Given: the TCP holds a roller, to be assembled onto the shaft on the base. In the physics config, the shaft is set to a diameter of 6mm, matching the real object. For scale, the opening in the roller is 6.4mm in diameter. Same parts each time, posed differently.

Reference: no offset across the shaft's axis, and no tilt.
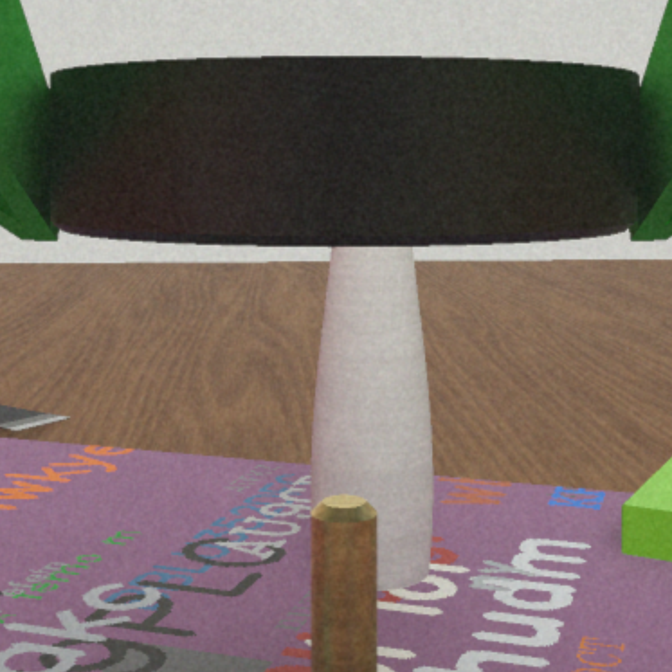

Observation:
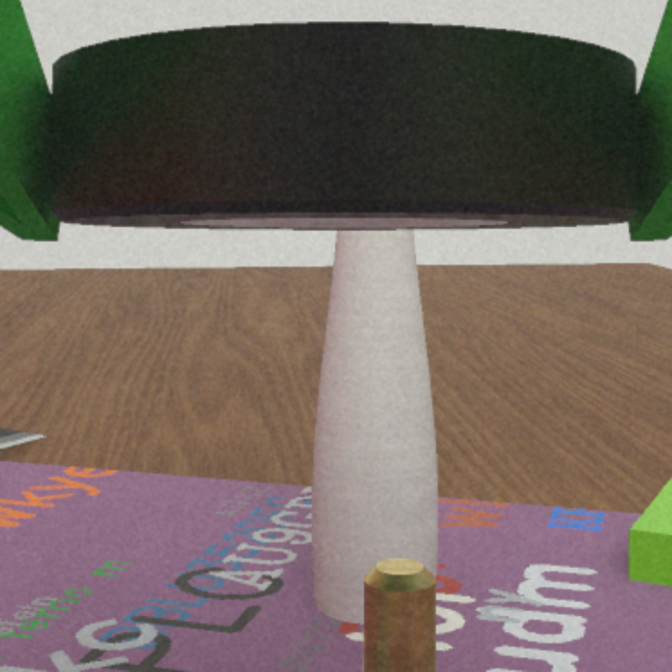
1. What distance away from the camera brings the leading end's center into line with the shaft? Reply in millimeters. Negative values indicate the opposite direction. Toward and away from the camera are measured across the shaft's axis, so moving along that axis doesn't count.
-8
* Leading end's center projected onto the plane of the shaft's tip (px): (344, 535)

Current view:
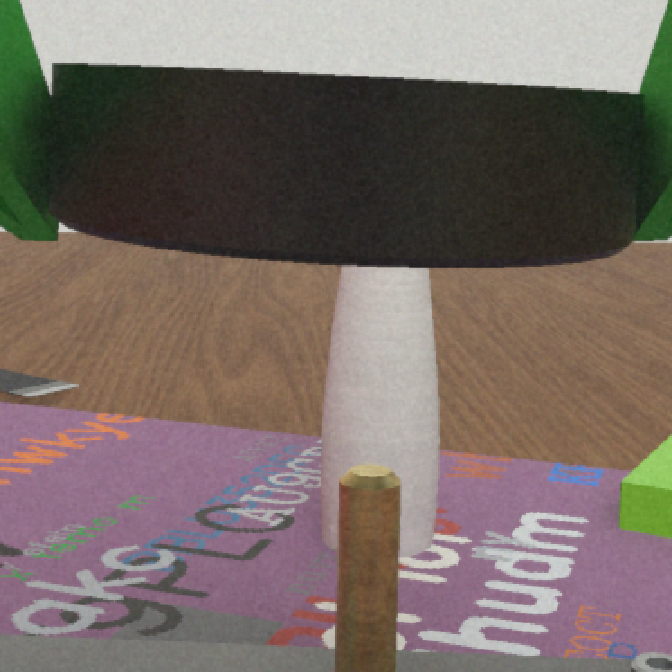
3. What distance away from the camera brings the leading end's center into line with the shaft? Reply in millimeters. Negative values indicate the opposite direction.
7
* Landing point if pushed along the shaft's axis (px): (334, 492)

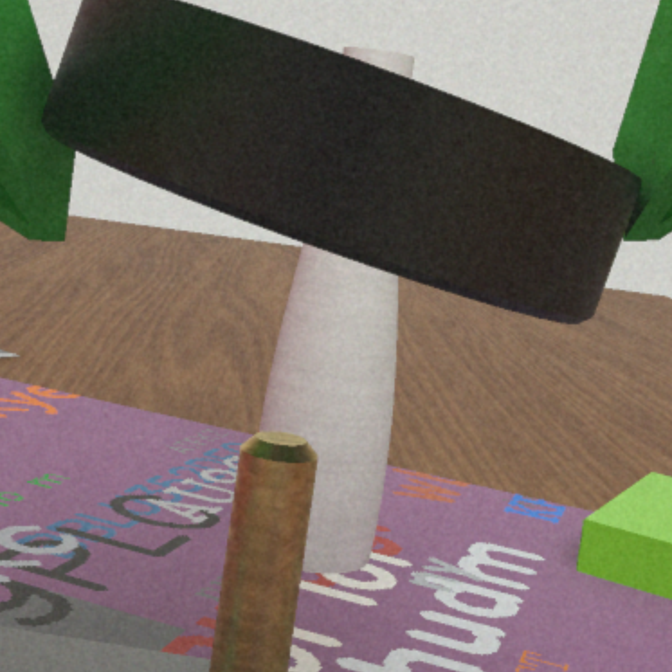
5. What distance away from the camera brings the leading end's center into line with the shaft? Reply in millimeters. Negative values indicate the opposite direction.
-16
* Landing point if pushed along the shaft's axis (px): (291, 396)
